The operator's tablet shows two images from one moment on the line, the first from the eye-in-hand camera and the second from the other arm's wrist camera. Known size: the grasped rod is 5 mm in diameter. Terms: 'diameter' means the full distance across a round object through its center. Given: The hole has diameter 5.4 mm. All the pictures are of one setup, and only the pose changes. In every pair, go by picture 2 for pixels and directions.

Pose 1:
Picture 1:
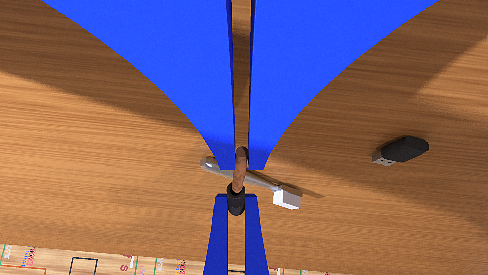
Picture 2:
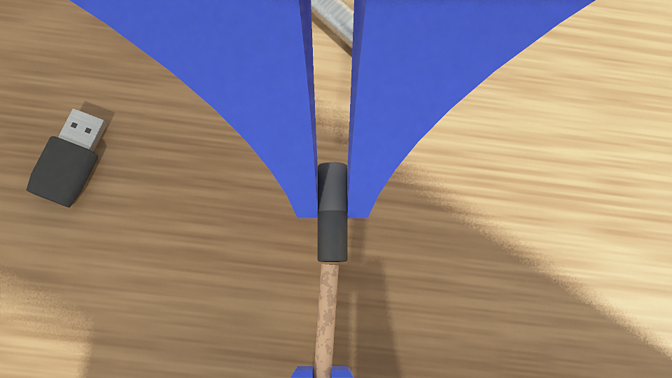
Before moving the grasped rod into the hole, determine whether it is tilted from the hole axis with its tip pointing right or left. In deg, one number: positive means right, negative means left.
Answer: 4
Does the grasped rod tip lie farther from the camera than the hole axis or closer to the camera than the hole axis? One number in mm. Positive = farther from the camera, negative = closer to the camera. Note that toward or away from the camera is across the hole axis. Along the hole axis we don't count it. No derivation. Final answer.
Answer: 0.9
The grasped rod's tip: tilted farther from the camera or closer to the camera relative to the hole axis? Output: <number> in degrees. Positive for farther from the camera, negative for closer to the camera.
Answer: -4
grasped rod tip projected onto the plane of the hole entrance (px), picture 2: [330, 261]

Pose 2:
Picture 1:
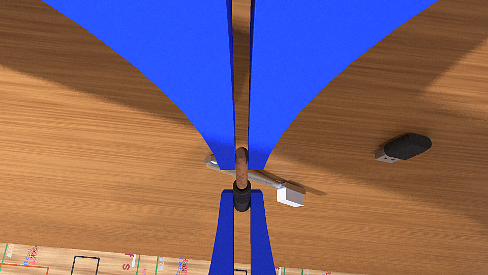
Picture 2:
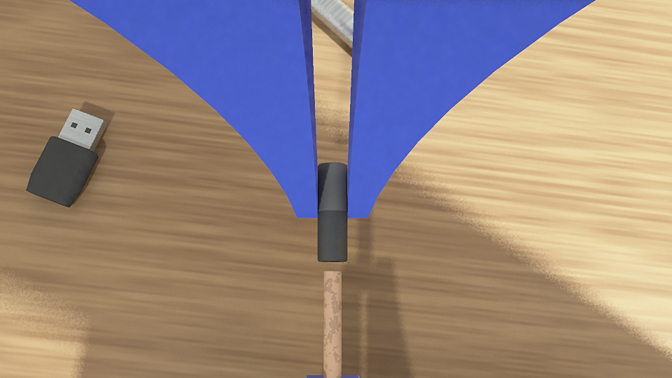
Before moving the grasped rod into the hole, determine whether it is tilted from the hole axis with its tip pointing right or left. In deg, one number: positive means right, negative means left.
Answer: 0
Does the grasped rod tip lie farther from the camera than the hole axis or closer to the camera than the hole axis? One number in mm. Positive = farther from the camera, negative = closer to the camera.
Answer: 0.0
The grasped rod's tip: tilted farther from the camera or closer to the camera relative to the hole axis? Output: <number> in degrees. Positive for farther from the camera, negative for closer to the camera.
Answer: 0
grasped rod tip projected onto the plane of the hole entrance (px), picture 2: [332, 261]

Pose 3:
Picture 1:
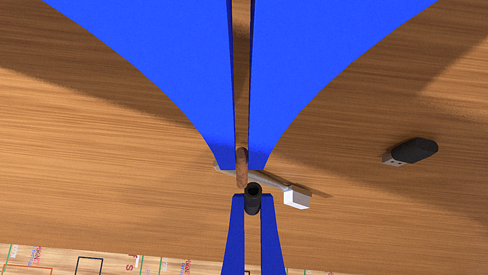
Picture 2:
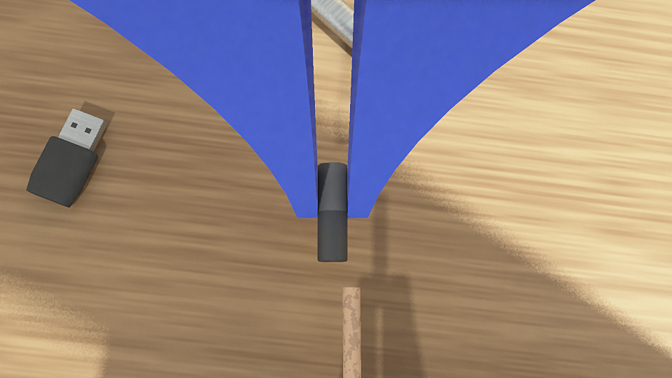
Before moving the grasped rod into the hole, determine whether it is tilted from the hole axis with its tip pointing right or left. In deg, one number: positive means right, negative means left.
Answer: 0
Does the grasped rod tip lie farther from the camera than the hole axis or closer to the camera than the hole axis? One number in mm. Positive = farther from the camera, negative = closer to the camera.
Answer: 0.7
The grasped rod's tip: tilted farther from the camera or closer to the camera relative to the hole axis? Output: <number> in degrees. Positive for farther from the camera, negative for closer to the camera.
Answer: 0
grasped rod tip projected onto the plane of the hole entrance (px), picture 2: [351, 261]

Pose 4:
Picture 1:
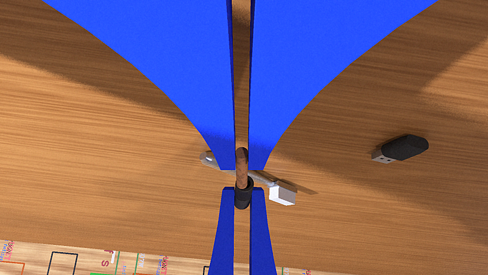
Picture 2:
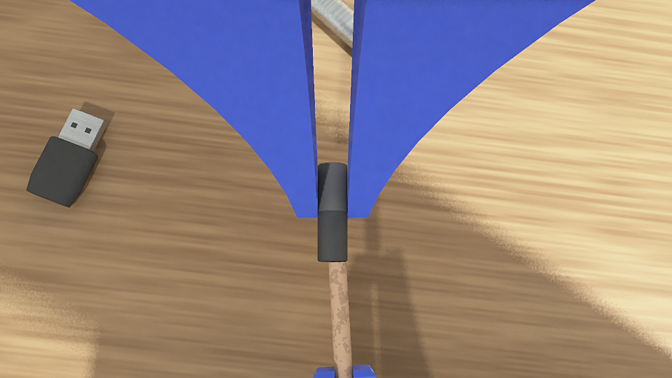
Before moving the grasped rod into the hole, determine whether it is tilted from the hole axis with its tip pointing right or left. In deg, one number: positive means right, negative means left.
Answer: -3
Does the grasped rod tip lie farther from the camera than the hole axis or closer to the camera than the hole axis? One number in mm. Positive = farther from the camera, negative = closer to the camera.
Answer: -0.4
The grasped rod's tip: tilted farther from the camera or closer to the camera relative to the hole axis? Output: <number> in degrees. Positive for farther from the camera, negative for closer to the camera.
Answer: 0
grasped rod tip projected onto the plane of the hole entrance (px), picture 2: [337, 261]

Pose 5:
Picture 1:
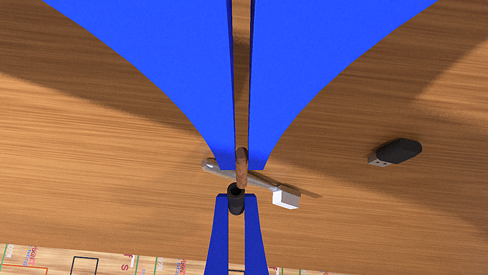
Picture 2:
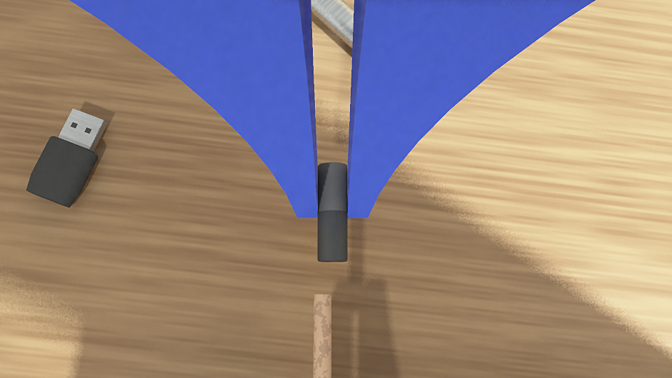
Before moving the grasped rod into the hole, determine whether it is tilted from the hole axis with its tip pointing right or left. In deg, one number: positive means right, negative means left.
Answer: 0
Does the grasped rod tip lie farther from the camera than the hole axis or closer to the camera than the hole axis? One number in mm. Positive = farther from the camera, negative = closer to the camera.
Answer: -0.1
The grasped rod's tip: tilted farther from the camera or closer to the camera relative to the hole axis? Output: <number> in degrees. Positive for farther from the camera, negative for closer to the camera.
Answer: 0
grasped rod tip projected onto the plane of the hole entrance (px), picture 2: [322, 261]

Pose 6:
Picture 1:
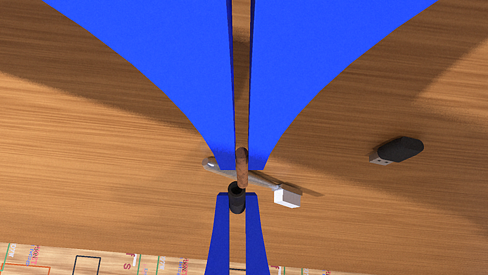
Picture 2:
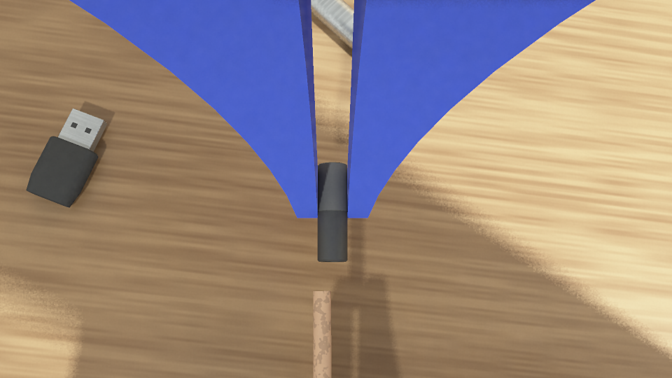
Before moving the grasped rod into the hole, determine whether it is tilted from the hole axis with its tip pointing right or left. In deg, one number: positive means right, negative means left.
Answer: 0
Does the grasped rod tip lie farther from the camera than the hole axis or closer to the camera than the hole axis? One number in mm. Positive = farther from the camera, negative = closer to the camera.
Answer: -0.2
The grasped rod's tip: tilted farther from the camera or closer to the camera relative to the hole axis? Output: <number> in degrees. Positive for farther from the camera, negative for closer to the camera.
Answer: 0
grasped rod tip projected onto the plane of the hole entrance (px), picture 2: [322, 261]
